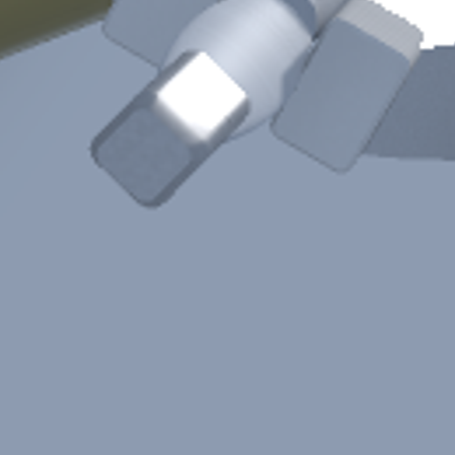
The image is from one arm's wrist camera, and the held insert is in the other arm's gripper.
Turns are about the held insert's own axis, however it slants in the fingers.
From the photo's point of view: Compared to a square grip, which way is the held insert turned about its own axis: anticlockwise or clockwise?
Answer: clockwise
